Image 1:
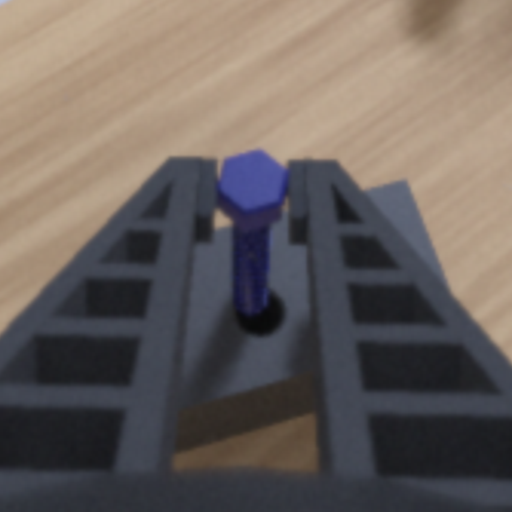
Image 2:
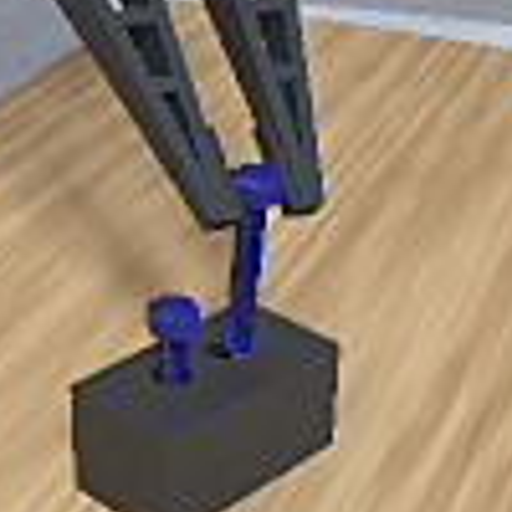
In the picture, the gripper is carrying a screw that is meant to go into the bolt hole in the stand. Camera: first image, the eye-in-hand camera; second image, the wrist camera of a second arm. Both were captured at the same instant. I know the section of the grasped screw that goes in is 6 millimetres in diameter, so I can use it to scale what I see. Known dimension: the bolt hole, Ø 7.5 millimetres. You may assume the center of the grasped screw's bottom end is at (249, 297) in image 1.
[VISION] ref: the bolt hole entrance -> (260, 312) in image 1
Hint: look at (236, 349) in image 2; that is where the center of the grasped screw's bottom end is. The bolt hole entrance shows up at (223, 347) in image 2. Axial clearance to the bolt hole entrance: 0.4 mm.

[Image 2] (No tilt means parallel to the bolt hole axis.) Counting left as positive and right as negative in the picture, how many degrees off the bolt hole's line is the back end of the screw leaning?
-4°
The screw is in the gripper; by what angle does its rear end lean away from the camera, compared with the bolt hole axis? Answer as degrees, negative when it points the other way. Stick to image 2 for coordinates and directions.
-1
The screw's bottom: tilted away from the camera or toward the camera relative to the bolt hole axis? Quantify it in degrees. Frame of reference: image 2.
away, 1 degree
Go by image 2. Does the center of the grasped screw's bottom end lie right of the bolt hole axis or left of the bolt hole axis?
right
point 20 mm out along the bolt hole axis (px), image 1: (269, 263)
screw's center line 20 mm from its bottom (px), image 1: (250, 240)
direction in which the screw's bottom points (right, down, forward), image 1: [-0.03, 0.64, 0.77]
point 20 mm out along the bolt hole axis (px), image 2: (225, 258)
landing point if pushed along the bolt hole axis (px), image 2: (236, 350)
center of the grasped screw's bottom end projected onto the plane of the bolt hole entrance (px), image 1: (249, 298)
